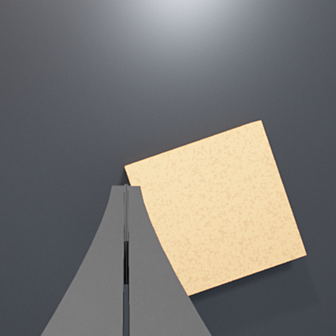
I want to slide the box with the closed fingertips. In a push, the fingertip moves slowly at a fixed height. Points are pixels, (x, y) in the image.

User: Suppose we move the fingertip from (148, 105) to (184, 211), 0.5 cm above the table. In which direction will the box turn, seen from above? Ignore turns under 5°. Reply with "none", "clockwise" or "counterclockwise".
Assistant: counterclockwise
